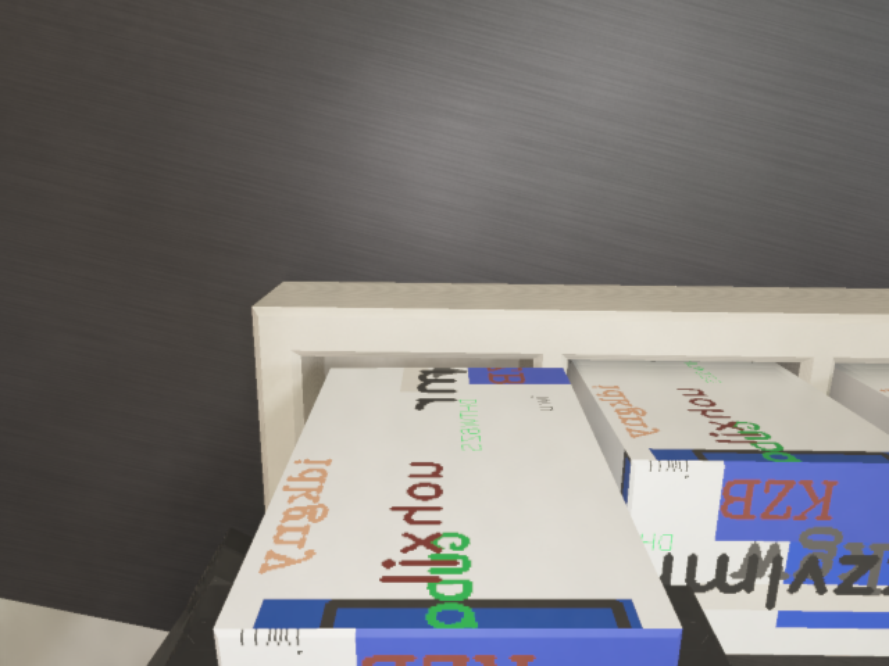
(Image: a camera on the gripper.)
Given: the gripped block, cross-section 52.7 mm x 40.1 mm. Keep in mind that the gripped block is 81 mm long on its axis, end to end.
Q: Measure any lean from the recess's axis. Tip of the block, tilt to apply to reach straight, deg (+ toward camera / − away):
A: -3°
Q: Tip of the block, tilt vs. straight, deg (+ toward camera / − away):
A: 3°
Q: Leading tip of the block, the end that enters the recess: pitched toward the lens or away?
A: Toward the lens
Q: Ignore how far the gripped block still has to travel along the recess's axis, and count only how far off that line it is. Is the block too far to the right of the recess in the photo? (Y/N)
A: Y
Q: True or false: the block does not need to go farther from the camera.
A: False
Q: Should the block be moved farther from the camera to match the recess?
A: Yes
